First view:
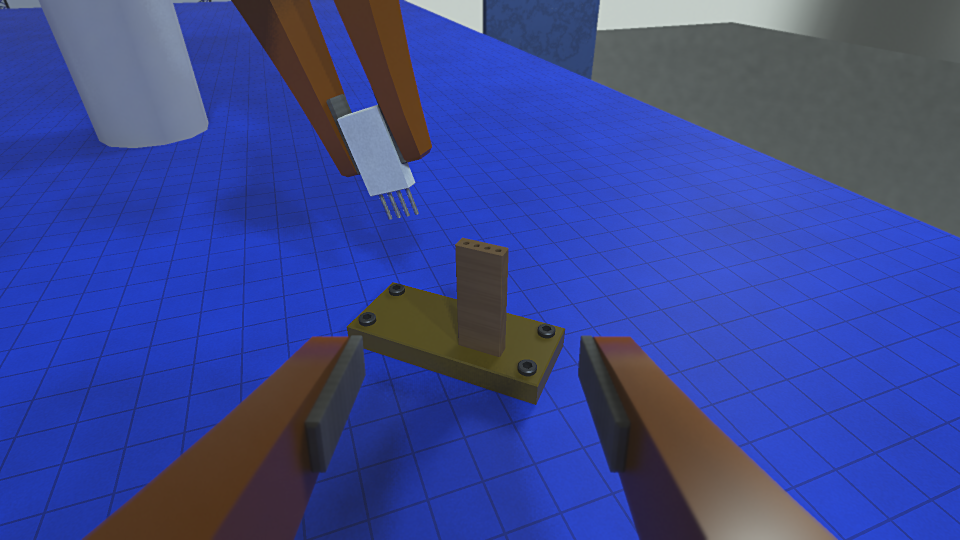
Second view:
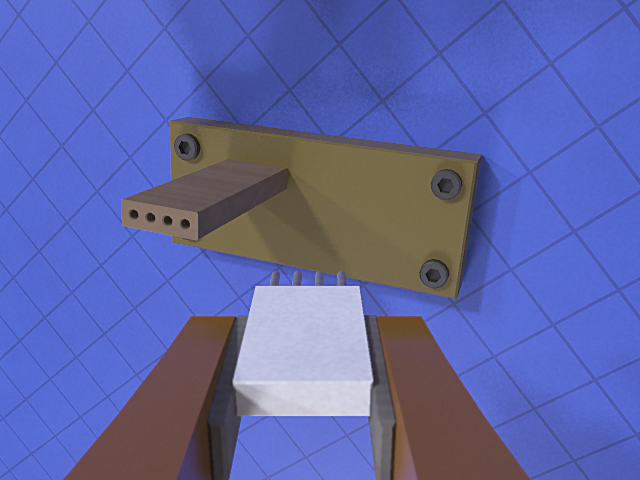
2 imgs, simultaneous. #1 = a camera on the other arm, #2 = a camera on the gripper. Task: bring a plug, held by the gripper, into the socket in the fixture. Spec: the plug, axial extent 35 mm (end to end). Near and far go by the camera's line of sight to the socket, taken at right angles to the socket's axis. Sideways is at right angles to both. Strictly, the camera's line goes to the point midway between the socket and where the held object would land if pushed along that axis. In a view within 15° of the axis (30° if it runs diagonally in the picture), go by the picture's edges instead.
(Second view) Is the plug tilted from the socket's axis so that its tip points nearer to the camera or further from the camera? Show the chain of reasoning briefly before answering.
Tip at [308, 274]
30 mm back along its center line: [304, 376]
If it were straight, that would be at [217, 363]
The difference has a component of 55.1 px nearer to the camera
At about 7.0 px/mm, that's 55.1 / 7.0 = 7.9 mm
Its back end leans asin(7.9 / 30) = 15° that way, so its tip points further from the camera
Final answer: further
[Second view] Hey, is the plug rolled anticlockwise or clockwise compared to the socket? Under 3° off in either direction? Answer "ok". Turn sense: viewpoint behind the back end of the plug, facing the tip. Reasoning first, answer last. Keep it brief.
Across its tip, its midline runs from [272, 274] to [345, 274]
Matched to the socket, that would run from [272, 272] to [345, 276]
So it's rolled about 4° anticlockwise
Final answer: anticlockwise
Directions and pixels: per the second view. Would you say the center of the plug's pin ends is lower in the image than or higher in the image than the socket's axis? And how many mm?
21.4 mm lower
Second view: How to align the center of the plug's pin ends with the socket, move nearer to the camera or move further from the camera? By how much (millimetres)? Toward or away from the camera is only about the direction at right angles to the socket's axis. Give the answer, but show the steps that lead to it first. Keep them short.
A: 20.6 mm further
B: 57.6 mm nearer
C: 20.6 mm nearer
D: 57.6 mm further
The second view: tip at [308, 274], socket at [158, 219]
The first view: tip at [403, 216], socket at [481, 246]
Let g be the gap along the axis, d the offset away from the second view's camera, and s the offset downward in the second view
s ≈ 21.4 mm
In the second view it looks -17.1 mm out along the axis: 0.62 g + 0.78 d - 0.12 s = -17.1
In the first view it looks -25.3 mm across the axis (right is positive): 0.96 d - 0.26 s = -25.3
Solving: g = 2.4 mm, d = -20.6 mm
Final answer: A
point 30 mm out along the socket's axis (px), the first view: [481, 150]
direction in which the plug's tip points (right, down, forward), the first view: [0.31, 0.86, 0.40]
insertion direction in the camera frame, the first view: [0.00, 0.83, 0.55]
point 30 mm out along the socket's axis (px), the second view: [29, 279]
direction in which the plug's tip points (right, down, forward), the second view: [0.00, -0.34, 0.94]
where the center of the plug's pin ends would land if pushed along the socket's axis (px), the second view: [313, 270]
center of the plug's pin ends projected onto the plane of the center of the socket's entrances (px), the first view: [404, 222]
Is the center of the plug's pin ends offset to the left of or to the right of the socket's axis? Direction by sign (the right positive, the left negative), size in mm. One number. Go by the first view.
-23.8
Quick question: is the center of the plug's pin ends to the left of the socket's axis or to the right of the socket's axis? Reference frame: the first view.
left
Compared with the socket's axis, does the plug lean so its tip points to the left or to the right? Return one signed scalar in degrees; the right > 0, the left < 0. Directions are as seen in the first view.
+17
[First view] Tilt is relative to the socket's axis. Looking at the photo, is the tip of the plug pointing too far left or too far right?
It's pointing too far right.
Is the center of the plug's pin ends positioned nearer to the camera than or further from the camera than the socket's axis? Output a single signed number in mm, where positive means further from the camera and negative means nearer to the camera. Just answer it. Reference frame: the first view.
+17.5
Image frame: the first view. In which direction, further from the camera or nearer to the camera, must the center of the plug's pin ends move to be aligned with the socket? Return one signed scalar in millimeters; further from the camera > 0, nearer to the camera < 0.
-17.5
